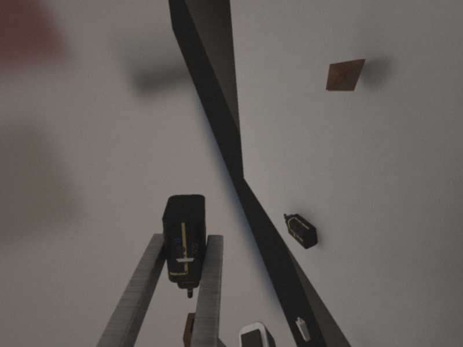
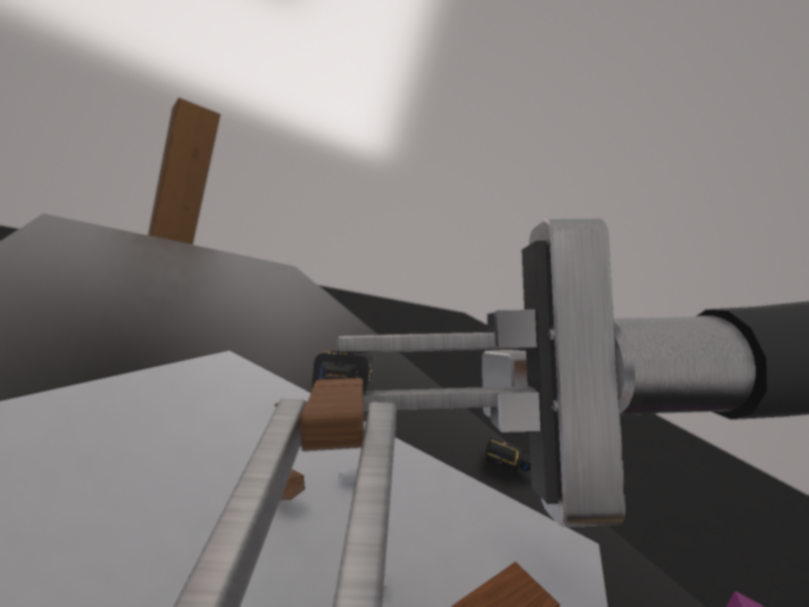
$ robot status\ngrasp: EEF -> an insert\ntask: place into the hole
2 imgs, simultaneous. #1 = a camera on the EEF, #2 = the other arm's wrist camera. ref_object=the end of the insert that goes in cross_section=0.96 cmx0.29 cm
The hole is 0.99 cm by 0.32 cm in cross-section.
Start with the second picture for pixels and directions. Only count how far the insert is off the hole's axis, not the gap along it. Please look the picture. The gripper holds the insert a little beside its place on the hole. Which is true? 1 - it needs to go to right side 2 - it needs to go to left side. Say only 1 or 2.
1
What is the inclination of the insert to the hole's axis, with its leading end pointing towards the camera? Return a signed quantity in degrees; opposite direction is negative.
5
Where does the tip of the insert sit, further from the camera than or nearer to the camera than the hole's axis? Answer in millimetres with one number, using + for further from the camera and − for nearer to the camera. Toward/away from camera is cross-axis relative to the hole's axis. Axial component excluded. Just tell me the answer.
1.1
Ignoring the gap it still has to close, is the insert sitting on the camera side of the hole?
No
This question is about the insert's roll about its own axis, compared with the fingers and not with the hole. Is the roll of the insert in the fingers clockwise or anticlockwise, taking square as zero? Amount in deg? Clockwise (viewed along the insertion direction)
Anticlockwise, 6 degrees
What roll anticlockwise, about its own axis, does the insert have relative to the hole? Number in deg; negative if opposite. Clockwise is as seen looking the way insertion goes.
6
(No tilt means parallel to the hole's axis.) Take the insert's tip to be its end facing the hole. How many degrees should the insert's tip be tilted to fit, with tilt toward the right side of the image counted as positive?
6°
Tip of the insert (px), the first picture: (190, 291)
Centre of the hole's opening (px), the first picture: (193, 325)
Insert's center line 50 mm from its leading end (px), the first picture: (186, 217)
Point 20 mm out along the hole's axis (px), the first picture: (189, 298)
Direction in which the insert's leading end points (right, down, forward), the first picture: [-0.02, 0.93, 0.38]
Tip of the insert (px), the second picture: (333, 380)
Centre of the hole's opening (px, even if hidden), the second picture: (339, 392)
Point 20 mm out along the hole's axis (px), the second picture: (341, 380)
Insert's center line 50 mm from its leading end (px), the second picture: (347, 368)
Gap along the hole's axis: 21.5 mm
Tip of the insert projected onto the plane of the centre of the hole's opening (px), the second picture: (329, 394)
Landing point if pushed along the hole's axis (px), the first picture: (195, 319)
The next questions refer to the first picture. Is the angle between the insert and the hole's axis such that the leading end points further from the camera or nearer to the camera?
Further
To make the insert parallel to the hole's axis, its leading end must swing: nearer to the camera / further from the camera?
Nearer
